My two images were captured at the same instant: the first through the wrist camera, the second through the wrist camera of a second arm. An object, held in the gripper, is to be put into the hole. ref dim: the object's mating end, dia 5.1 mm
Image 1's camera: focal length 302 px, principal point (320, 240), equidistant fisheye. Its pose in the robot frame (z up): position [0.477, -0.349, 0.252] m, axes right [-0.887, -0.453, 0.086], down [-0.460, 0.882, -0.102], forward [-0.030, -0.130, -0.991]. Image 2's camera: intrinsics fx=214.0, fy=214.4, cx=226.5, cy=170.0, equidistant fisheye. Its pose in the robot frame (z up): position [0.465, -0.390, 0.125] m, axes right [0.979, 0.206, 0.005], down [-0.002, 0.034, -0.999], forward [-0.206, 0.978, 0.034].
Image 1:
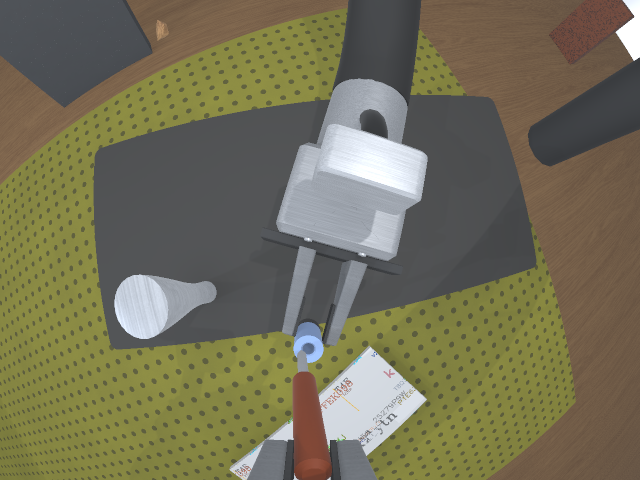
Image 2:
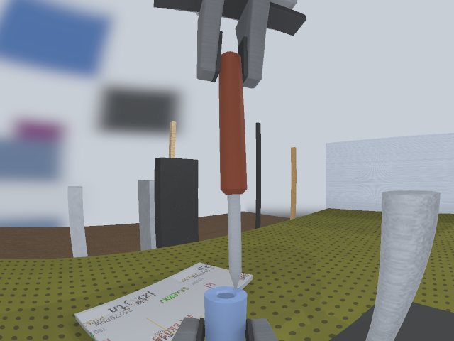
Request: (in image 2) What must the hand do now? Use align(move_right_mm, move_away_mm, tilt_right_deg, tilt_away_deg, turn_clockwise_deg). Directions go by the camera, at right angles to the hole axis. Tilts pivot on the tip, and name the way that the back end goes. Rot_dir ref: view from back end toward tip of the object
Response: align(-4.1, -1.1, 2, 2, 0)
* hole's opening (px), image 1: (308, 349)
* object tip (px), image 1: (301, 350)
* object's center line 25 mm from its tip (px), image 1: (302, 367)
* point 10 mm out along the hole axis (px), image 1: (308, 355)
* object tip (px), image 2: (235, 288)
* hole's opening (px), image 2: (225, 294)
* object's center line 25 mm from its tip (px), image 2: (234, 231)
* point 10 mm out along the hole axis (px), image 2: (225, 272)
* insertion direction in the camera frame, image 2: [-0.01, 0.99, -0.15]
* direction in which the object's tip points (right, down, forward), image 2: [0.02, 0.99, -0.12]
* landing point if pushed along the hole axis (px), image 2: (235, 293)
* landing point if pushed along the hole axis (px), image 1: (301, 349)
